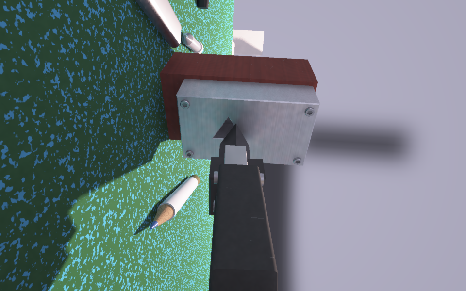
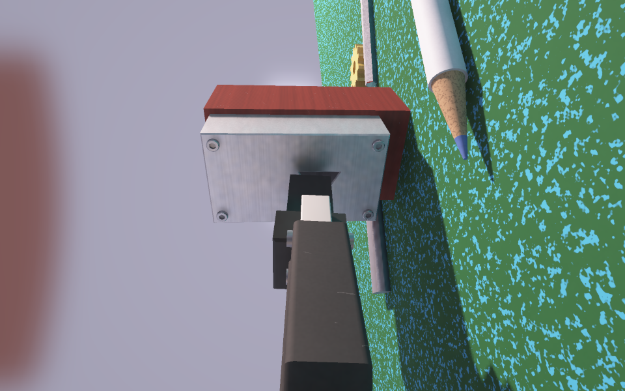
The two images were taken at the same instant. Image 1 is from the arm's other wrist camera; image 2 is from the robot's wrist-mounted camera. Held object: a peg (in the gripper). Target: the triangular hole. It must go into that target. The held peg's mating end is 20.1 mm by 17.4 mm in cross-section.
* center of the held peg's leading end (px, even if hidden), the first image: (234, 137)
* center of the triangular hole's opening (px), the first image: (228, 132)
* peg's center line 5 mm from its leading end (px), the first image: (235, 141)
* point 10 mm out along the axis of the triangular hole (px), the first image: (226, 140)
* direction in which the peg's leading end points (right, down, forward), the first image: [0.00, -0.58, 0.81]
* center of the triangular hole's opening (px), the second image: (319, 182)
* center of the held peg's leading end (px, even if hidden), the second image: (309, 184)
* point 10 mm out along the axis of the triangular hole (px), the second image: (320, 192)
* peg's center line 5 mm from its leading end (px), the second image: (309, 189)
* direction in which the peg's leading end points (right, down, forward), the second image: [0.00, -0.58, 0.81]
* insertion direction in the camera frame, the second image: [-0.06, -0.54, 0.84]
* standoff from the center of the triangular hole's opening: 3.7 mm
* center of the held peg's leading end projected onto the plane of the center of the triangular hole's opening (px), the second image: (309, 180)
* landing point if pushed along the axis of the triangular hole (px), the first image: (235, 134)
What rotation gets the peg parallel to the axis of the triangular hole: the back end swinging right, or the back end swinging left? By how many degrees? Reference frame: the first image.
left, 3 degrees
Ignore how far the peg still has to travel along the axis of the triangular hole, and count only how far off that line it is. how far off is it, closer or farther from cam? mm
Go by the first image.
farther, 0.9 mm
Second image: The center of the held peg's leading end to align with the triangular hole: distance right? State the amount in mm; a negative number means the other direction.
4.8
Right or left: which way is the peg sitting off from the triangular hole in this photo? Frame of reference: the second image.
left
